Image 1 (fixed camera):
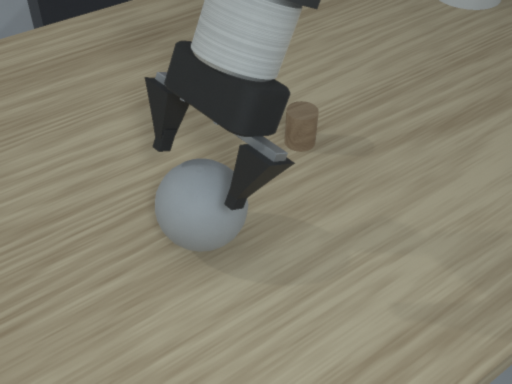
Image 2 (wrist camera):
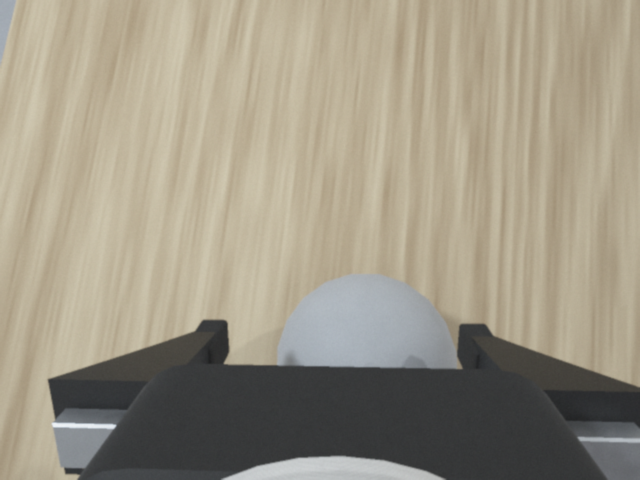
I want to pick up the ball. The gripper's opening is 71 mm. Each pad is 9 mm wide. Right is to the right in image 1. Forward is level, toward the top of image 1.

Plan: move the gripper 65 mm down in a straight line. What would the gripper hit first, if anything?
The ball
